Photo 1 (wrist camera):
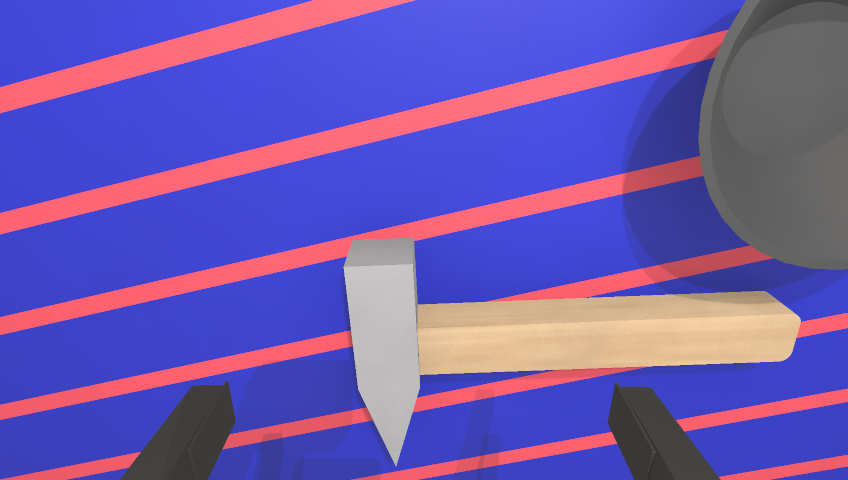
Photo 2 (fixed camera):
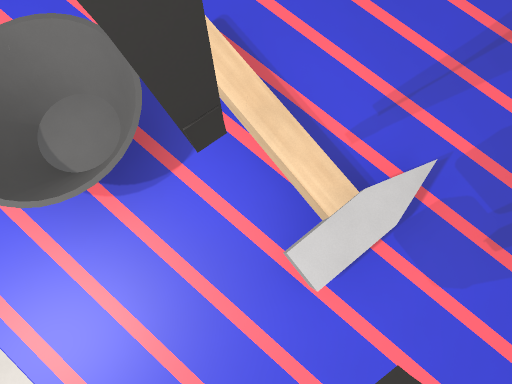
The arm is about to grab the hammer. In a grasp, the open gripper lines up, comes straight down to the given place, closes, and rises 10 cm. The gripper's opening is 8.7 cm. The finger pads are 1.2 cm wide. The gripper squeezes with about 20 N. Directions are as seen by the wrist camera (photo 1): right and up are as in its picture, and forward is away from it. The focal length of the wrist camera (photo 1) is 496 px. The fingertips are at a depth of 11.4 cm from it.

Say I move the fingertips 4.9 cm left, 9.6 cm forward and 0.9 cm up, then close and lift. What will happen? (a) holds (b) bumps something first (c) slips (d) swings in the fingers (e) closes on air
b
